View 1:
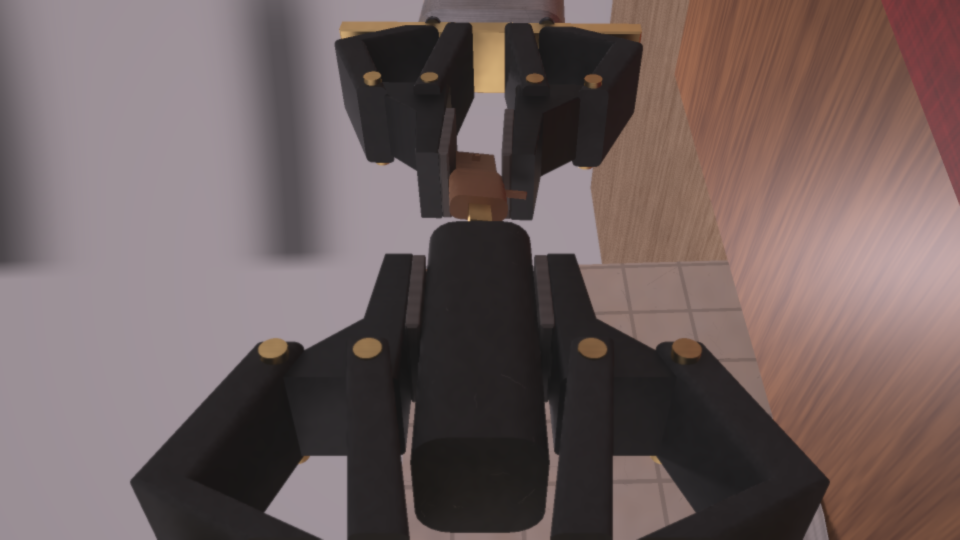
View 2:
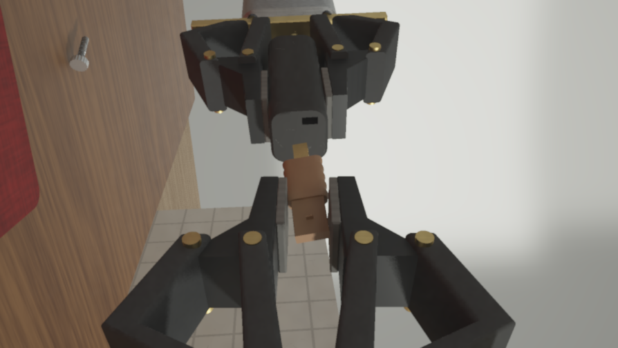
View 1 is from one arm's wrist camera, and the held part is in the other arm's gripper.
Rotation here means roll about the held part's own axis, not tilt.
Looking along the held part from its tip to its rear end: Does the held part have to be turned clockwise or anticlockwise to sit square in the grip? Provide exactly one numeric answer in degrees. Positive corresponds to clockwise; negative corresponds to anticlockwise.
-7
